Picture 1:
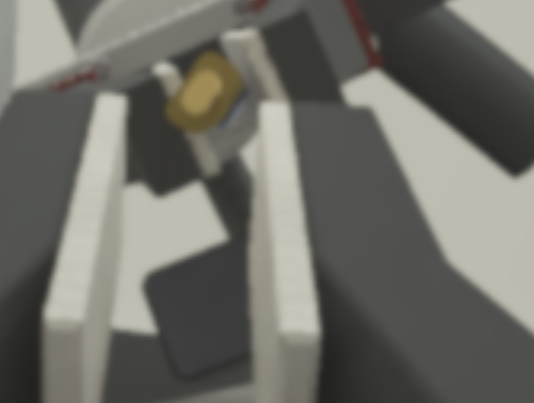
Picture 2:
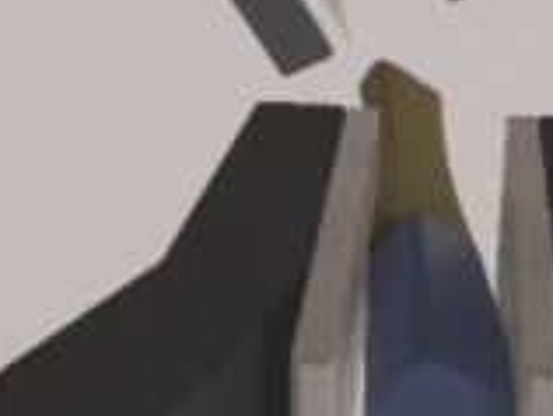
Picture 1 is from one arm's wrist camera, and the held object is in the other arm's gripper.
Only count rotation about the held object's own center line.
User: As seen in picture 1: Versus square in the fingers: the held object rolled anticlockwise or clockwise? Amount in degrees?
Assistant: 30.8° anticlockwise

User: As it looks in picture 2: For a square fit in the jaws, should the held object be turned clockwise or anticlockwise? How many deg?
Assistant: 30.8° anticlockwise

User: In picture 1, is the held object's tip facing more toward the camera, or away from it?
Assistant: Toward

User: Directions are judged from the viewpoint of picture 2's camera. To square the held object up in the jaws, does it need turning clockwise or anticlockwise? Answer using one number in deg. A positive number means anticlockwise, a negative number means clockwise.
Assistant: 30.8

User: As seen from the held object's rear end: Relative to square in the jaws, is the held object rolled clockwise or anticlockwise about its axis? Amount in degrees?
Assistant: 30.8° clockwise
